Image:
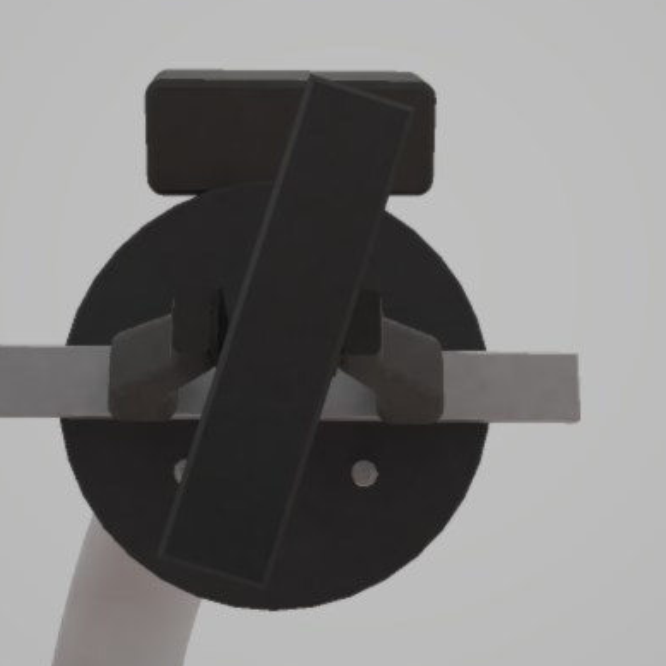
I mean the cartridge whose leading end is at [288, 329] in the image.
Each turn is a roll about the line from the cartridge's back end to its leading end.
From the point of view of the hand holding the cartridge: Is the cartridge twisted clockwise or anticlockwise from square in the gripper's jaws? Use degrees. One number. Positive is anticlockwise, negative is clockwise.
17
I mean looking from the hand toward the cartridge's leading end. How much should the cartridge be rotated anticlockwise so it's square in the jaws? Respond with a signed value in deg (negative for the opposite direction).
-17
